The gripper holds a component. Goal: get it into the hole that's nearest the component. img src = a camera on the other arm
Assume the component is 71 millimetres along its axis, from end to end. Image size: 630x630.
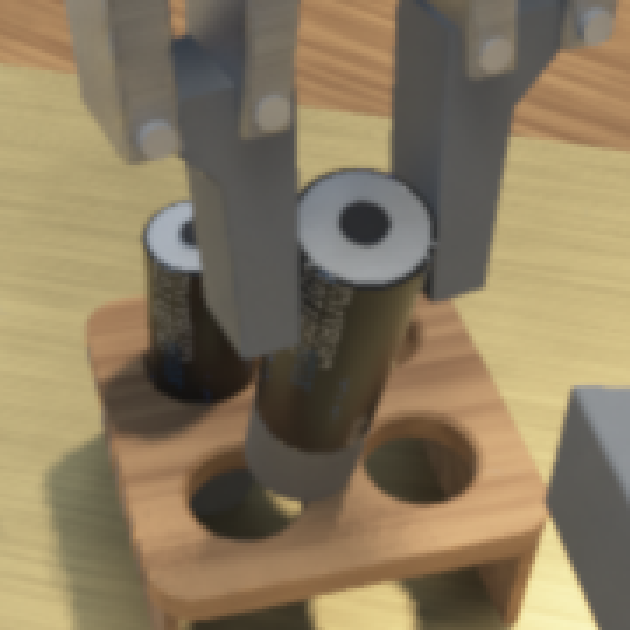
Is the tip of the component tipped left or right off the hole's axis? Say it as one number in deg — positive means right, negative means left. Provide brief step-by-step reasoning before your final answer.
Tip at (301, 450)
50 mm back along its center line: (342, 303)
If it were straight, that would be at (312, 245)
The difference has a component of 30.3 px right
At about 6.52 px/mm, that's 30.3 / 6.52 = 4.6 mm
Its top leans asin(4.6 / 50) = 5° that way, so its tip points left
Answer: -5

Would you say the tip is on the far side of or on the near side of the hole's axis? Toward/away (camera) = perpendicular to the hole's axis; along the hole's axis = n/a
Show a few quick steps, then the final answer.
Tip at (301, 450), hole at (244, 490)
Gap along the axis ≈ 5.3 mm
Pushed straight in, it lands at (300, 468)
Its miss has a component of 23.4 px to the far side
Scale that way ≈ 4.21 px/mm
Offset = 23.4 / 4.21 = 5.6 mm
Answer: Far side

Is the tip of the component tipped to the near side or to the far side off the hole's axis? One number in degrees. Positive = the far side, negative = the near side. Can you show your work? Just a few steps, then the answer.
If it were straight, the component would be seen about 40° from end-on
It's seen about 28° from end-on
Its top leans 40 - 28 = 12° to the near side, so its tip points to the far side
Answer: +12
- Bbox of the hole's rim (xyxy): [186, 446, 303, 537]
